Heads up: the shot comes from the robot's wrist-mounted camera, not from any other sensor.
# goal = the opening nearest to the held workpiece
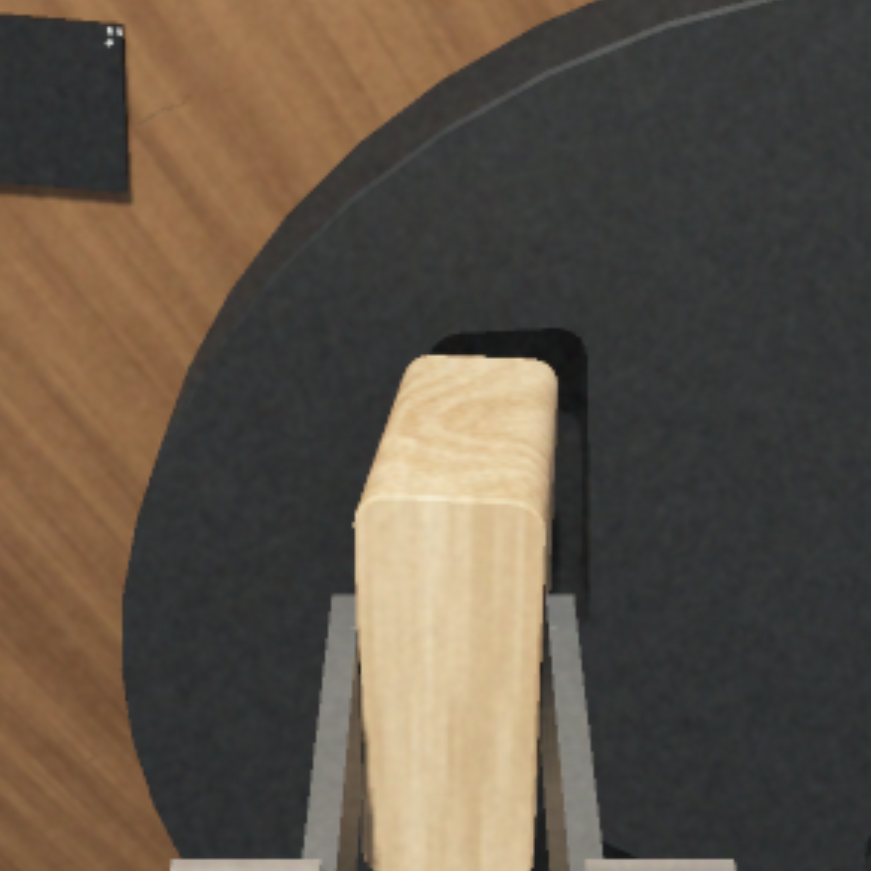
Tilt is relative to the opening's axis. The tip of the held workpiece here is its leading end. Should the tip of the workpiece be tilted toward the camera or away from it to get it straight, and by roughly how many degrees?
Toward the camera, 7.4°
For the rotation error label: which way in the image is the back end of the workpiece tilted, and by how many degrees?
Left, 5.0°
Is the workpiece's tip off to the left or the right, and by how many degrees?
The right, 5.0°
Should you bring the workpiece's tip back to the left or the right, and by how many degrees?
The left, 5.0°
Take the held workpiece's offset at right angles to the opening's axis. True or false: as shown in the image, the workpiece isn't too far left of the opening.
False
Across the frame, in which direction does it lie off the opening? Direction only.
left
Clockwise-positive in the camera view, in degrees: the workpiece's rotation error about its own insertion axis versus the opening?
3.5°
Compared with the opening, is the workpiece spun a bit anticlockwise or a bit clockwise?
clockwise
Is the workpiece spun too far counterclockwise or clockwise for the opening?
Clockwise
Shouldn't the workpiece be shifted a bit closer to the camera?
No
